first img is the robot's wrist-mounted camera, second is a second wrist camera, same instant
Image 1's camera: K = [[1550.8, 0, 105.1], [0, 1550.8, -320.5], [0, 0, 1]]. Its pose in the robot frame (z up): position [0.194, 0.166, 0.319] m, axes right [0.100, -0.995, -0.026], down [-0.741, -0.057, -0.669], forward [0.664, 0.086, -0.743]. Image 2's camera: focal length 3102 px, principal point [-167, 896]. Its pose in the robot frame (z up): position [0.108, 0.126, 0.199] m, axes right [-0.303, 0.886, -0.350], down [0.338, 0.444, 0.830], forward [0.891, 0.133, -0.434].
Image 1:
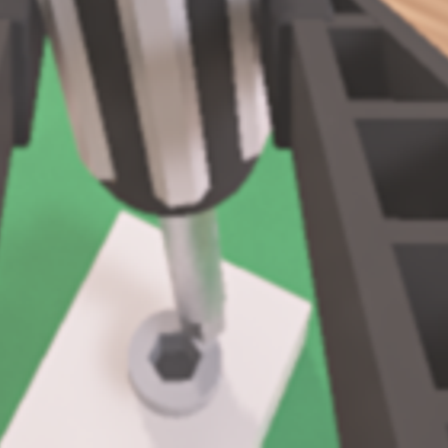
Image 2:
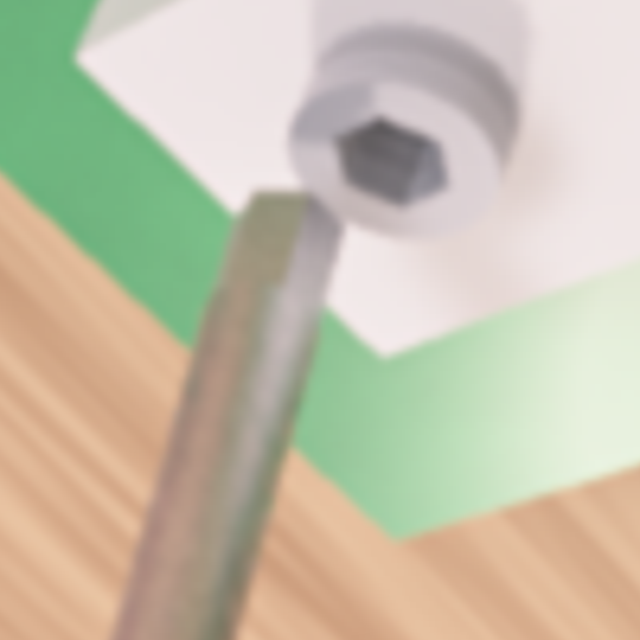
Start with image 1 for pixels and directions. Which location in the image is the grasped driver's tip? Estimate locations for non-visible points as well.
[203, 319]
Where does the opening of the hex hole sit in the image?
[175, 356]
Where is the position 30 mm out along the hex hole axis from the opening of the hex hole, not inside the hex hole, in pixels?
[176, 293]
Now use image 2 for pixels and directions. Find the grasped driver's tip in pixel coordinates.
[291, 218]
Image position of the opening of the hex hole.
[391, 163]
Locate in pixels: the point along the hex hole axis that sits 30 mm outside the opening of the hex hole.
[280, 460]
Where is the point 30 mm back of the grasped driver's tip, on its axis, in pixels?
[203, 533]
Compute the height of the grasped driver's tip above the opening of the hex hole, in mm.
5 mm
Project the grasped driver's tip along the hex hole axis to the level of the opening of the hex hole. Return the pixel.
[309, 170]
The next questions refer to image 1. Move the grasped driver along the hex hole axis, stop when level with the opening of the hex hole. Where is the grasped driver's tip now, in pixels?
[203, 329]
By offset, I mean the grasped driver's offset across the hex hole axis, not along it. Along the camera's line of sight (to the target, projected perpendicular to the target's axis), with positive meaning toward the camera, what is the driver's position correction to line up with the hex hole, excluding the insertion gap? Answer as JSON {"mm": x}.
{"mm": 5}
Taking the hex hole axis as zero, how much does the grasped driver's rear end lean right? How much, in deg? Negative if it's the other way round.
-5
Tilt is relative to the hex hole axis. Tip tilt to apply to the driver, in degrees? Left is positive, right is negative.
+5°
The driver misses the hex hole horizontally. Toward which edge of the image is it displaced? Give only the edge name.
right
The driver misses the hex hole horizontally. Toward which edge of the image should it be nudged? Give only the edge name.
left
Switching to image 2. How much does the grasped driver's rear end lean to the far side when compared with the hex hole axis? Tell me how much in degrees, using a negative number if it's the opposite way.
2
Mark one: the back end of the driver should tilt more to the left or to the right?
left
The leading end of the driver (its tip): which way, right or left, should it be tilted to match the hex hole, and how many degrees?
Right, 5°
